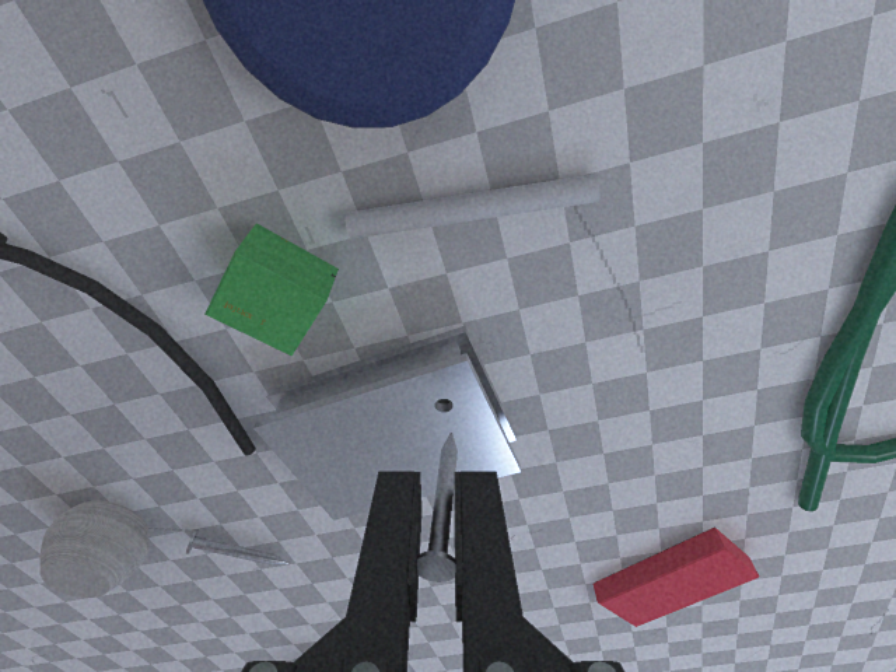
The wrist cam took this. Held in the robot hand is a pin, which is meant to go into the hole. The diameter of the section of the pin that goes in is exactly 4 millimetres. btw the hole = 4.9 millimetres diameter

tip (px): (451, 433)
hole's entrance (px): (443, 405)
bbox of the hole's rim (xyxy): [434, 398, 453, 412]
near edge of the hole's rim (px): (443, 398)
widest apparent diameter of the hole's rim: 19 px
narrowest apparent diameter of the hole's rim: 14 px
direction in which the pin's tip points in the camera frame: [0.09, -0.56, 0.82]
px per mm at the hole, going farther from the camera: 2.8
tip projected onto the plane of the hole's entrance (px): (451, 408)
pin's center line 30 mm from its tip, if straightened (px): (452, 539)
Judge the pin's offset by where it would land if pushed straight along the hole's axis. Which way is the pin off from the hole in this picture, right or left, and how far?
Right, 2.0 mm
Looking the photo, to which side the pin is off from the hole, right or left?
Right
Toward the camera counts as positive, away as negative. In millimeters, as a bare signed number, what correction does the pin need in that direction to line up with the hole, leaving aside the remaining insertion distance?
0.9
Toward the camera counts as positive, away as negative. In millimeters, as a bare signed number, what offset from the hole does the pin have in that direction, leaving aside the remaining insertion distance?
-0.9
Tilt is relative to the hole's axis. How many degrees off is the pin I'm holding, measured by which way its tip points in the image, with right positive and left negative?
5.0°
